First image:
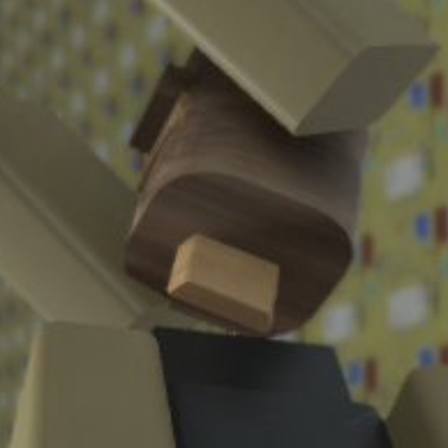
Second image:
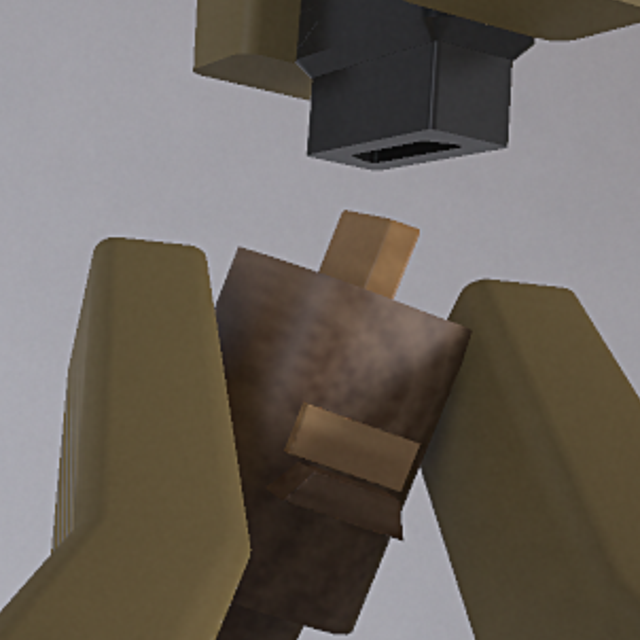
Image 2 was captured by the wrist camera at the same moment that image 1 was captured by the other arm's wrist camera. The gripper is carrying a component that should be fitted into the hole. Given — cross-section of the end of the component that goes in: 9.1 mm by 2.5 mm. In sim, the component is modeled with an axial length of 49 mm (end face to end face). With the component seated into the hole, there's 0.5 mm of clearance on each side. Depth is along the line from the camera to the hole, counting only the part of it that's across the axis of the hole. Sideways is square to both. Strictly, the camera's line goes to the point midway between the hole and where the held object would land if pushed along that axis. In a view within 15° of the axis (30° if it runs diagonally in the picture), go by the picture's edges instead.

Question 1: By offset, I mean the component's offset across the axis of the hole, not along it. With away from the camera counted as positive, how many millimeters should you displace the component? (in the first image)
2 mm

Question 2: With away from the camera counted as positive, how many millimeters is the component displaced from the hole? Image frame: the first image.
-2 mm

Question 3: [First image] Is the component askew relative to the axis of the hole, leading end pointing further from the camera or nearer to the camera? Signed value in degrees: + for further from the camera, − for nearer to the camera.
3

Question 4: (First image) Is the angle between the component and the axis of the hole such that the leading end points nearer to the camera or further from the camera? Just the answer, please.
Further
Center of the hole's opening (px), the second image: [401, 151]
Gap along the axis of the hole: 0.6 cm
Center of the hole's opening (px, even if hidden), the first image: [231, 373]
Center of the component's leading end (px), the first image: [222, 305]
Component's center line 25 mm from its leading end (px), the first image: [261, 129]
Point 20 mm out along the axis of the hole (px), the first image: [198, 234]
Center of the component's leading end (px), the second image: [378, 218]
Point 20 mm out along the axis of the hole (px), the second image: [385, 394]

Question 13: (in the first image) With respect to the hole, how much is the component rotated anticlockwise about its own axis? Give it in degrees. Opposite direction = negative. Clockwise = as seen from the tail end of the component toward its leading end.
9

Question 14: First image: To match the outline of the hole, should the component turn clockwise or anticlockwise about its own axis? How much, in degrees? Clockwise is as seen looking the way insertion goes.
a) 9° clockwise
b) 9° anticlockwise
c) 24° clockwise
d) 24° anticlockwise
a
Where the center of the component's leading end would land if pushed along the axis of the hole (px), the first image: [234, 351]

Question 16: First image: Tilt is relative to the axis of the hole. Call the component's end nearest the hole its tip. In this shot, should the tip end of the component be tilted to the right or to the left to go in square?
It should be tilted to the right.

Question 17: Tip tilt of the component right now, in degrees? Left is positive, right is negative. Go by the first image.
+17°
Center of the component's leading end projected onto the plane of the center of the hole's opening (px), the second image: [383, 146]

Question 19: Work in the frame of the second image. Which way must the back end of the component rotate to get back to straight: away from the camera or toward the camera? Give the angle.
Toward the camera, 5°

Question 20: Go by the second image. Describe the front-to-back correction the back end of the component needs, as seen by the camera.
Leaning toward the camera
